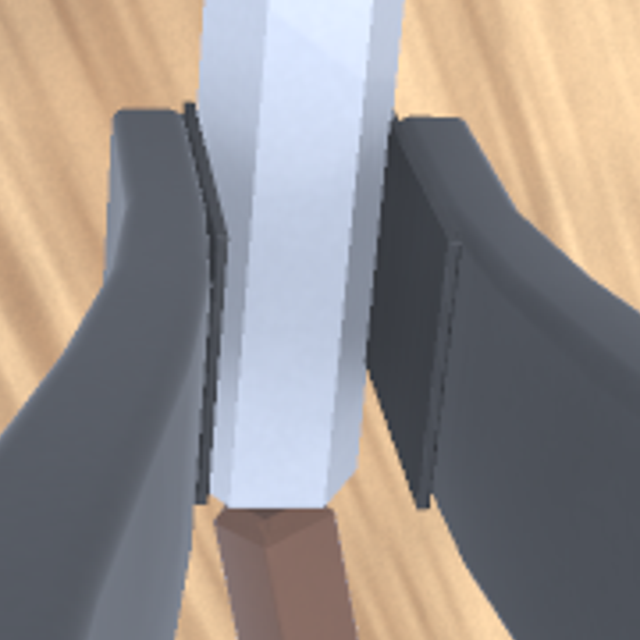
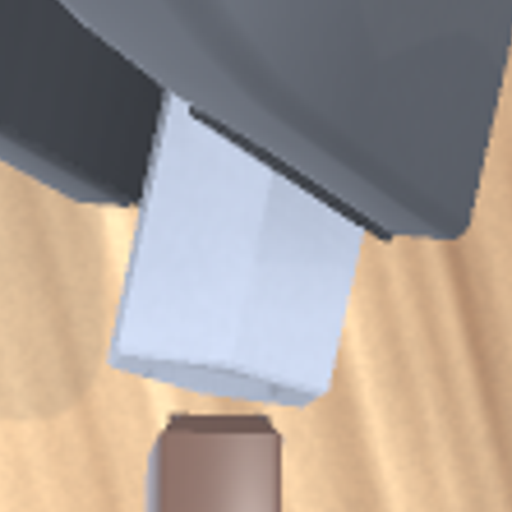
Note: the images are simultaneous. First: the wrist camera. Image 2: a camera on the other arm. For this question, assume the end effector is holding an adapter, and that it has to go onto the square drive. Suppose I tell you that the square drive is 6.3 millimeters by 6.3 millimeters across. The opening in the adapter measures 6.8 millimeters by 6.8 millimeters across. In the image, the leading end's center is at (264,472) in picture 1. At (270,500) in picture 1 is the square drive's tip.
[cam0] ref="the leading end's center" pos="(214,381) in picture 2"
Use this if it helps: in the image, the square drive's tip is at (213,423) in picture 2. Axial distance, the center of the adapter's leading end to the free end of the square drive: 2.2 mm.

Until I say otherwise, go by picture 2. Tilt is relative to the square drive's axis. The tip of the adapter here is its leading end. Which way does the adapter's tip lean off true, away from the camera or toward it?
Away
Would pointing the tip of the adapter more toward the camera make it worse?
No
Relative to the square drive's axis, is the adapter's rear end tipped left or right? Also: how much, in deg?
12 deg right
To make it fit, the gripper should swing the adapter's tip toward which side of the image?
Right
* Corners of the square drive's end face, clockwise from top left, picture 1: (218,504), (276,475), (323,496), (264,526)
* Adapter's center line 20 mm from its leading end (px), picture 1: (287,201)
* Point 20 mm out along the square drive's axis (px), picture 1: (218,235)
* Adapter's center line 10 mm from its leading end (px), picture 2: (256,188)
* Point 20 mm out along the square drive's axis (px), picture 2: (217,44)
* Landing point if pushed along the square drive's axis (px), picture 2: (213,423)
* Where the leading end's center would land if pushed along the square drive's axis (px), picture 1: (270,500)
